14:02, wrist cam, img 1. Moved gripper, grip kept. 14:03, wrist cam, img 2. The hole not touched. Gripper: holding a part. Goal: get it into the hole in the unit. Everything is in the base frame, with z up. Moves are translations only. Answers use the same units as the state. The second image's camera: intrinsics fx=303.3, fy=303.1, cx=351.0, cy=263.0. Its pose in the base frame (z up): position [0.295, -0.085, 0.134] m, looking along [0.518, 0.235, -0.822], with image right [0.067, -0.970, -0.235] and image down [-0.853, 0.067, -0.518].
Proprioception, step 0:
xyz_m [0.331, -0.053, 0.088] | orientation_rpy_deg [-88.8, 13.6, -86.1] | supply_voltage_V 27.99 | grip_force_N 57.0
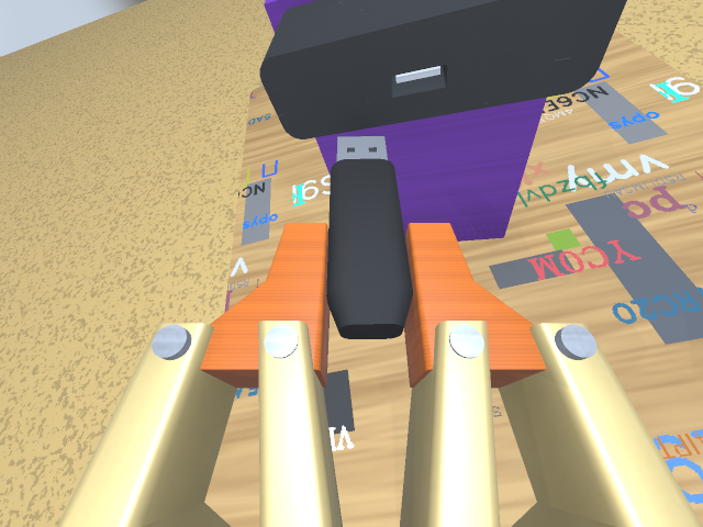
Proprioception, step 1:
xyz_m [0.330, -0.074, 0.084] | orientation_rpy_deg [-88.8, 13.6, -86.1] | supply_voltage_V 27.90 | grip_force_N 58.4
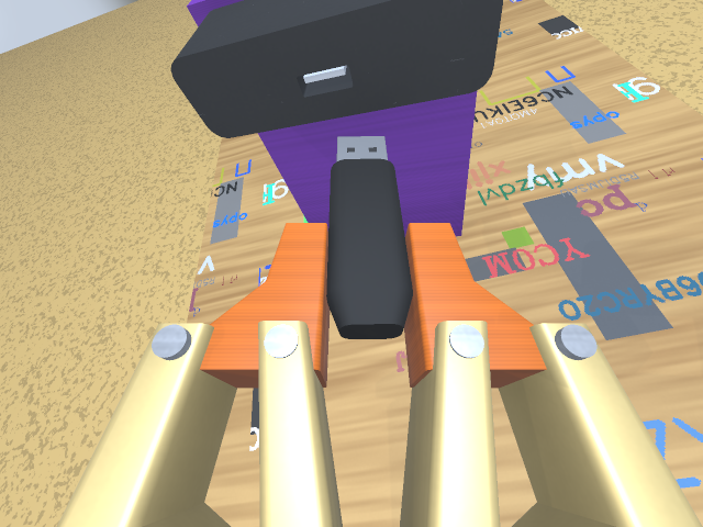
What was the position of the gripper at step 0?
[0.331, -0.053, 0.088]
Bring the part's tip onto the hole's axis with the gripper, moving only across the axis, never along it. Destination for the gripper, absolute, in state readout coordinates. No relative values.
[0.330, -0.069, 0.099]
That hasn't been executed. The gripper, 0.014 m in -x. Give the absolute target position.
[0.316, -0.074, 0.084]
